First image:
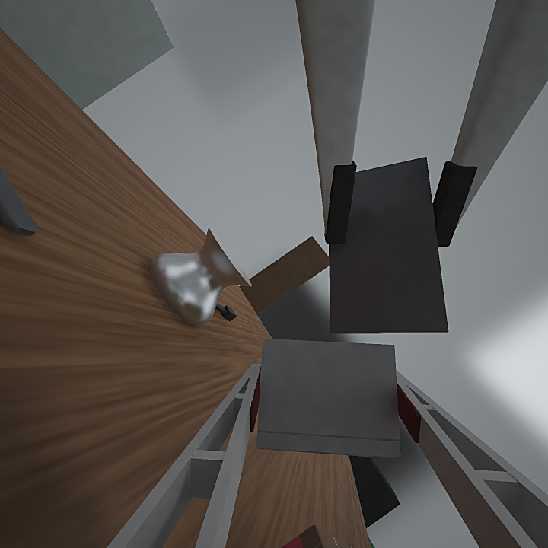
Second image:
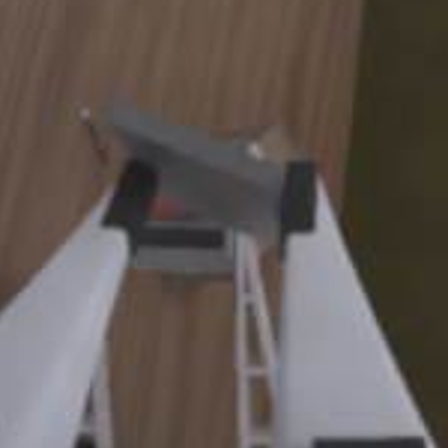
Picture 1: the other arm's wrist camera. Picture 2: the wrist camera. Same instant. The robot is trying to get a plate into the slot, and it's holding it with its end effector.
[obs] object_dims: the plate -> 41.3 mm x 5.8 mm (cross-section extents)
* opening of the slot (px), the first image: (325, 342)
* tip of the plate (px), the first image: (385, 332)
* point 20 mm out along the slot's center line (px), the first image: (326, 288)
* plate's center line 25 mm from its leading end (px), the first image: (381, 270)
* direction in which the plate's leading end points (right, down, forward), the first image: [-0.03, 0.96, -0.27]
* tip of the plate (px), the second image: (229, 218)
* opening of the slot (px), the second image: (156, 237)
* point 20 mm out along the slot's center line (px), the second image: (143, 222)
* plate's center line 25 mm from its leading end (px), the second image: (217, 196)
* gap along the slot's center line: 5 mm
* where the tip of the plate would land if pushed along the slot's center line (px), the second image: (231, 221)
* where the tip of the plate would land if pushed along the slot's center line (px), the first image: (386, 345)

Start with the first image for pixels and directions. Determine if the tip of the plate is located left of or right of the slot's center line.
right

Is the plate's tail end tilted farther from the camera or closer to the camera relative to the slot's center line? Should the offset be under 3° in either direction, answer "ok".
ok

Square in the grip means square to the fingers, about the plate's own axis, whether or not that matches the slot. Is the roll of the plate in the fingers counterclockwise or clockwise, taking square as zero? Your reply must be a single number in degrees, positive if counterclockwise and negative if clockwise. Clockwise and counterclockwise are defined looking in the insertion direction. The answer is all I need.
-21.8

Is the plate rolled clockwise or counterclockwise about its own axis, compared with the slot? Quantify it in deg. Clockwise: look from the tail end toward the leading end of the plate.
21.8° clockwise

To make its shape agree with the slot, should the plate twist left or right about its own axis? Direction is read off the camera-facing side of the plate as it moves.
right

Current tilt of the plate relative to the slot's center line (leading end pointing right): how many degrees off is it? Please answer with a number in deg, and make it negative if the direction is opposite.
1.1

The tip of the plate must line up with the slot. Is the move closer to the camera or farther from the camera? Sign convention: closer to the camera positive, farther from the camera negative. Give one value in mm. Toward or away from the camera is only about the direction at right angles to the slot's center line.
10

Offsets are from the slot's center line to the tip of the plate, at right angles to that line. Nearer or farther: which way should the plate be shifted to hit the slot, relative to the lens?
Nearer

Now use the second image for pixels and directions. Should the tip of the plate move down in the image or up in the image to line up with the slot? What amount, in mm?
6 mm down

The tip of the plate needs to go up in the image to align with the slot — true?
no
